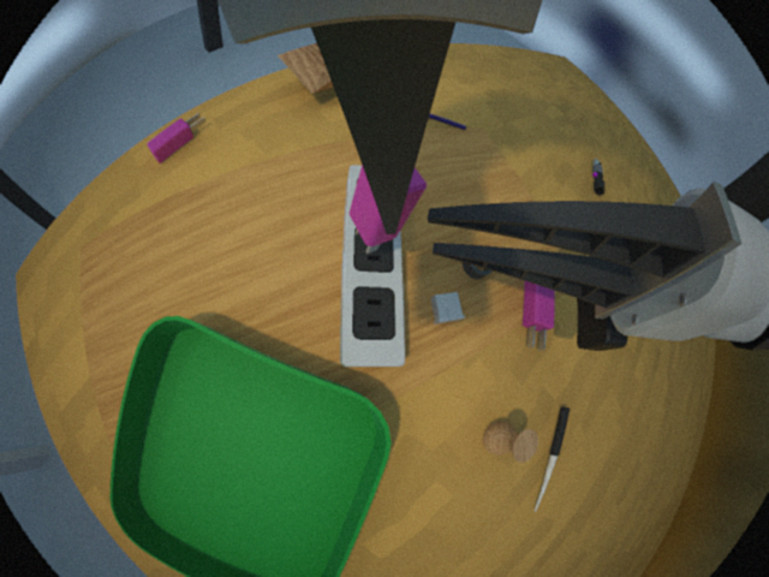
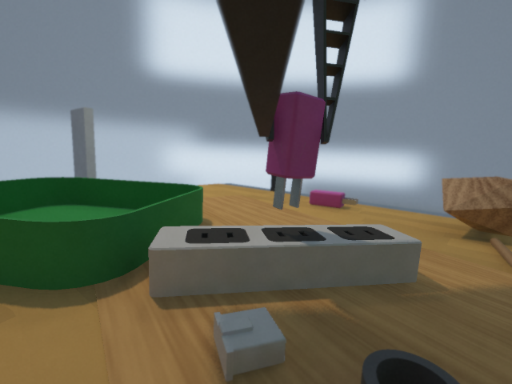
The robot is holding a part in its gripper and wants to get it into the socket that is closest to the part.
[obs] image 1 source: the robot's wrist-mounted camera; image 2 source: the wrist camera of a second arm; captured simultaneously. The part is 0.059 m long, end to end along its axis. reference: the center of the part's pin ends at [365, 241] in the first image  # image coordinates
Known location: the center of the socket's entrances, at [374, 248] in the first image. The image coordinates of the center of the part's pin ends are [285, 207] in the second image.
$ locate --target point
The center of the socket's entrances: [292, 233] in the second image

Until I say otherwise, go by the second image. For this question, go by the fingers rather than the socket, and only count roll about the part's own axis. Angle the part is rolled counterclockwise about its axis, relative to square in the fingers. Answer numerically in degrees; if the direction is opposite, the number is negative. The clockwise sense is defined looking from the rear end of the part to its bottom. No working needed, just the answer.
28
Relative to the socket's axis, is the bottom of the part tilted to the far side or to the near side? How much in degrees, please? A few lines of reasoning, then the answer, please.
If it were straight, the part would be seen about 79° from end-on
It's seen about 77° from end-on
Its rear end leans 79 - 77 = 2° to the near side, so its bottom points to the far side
Answer: Far side, 2 deg
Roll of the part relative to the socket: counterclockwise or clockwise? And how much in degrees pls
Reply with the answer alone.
Counterclockwise, 28 deg
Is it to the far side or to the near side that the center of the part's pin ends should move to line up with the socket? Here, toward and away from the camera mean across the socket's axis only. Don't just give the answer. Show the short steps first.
The second image: bottom at [285, 207], socket at [292, 233]
The first image: bottom at [365, 241], socket at [374, 248]
Let g be the gap along the axis, d the offset away from the second image's camera, and s the offset to the right in the second image
s ≈ -4.3 mm
In the second image it looks 14.1 mm out along the axis: 0.96 g + 0.29 d = 14.1
In the first image it looks -5.7 mm across the axis (right is positive): -1.0 d - 0.05 s = -5.7
Solving: g = 12.9 mm, d = 5.9 mm
Answer: Near side
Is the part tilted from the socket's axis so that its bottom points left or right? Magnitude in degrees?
Left, 4 deg
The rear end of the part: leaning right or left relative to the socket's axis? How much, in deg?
Right, 4 deg
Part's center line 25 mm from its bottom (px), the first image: [376, 216]
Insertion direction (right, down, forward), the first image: [-0.22, 0.28, 0.94]
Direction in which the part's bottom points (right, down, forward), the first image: [-0.25, 0.33, 0.91]
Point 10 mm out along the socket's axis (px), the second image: [293, 215]
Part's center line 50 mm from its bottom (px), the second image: [297, 114]
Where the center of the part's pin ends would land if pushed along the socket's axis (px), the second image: [284, 230]
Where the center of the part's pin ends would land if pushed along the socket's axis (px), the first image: [362, 251]
